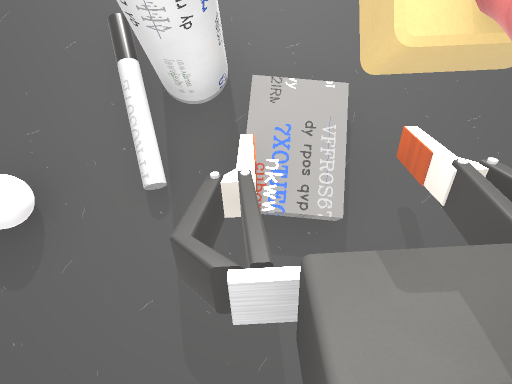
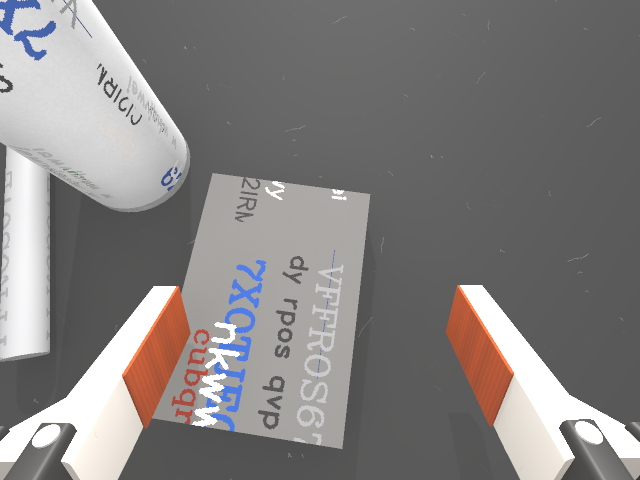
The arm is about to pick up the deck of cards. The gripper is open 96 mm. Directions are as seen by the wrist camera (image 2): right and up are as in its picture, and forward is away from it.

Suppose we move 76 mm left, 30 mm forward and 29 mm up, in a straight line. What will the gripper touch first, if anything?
The deck of cards

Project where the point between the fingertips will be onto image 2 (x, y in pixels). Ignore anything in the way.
(149, 231)
